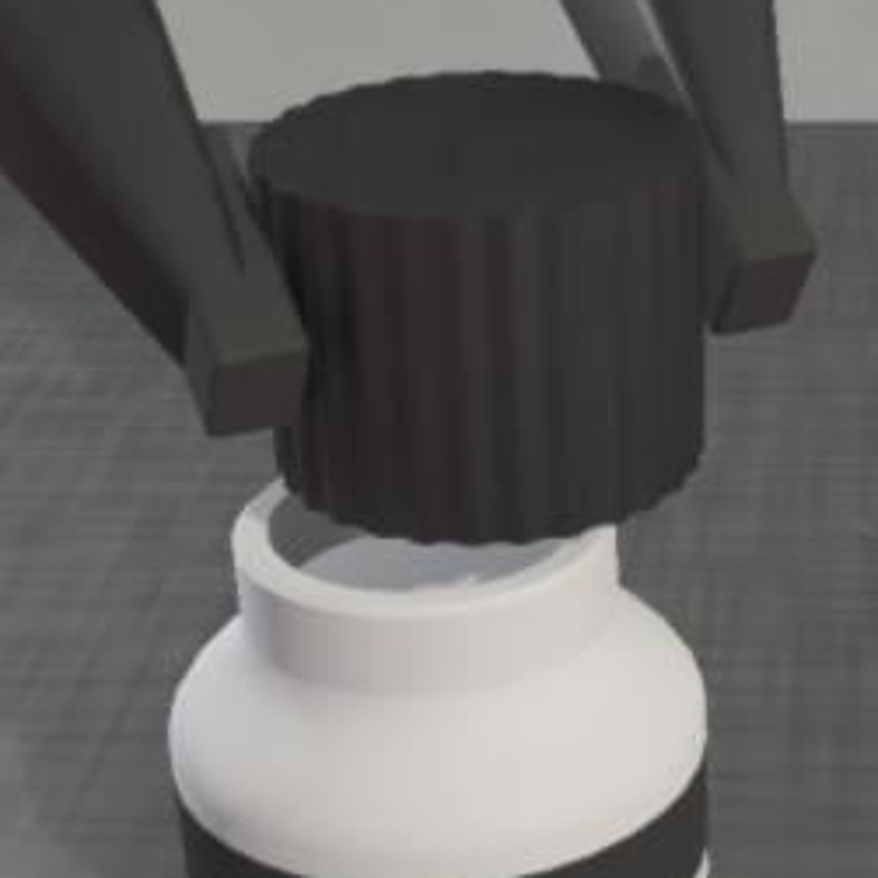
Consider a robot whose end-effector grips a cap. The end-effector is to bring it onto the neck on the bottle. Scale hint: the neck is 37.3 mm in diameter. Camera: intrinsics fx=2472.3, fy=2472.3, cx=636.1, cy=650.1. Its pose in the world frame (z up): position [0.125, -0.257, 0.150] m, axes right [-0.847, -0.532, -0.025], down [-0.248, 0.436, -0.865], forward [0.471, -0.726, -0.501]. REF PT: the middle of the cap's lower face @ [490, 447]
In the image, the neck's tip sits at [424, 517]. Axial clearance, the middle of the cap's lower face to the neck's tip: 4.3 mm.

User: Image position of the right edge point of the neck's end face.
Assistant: [606, 505]

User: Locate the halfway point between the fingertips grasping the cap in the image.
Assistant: [522, 342]

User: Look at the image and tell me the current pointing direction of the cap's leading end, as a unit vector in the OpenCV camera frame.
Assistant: [0.01, 0.86, 0.51]

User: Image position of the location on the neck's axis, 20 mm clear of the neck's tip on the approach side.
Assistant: [409, 326]

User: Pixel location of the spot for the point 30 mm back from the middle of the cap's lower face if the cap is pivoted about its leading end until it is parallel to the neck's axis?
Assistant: [473, 154]

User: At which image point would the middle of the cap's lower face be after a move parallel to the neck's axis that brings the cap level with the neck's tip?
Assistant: [493, 486]

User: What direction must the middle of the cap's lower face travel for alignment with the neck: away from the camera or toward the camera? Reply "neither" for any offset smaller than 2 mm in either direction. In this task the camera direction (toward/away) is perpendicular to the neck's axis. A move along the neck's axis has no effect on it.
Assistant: Toward

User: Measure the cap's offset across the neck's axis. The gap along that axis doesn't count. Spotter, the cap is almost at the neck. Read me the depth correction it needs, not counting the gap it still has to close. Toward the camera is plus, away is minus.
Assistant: +6 mm

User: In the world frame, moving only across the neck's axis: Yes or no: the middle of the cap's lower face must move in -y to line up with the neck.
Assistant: No

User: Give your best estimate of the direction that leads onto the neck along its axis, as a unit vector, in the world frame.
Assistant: [0.00, 0.00, -1.00]

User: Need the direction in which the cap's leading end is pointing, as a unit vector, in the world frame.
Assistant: [0.01, 0.00, -1.00]
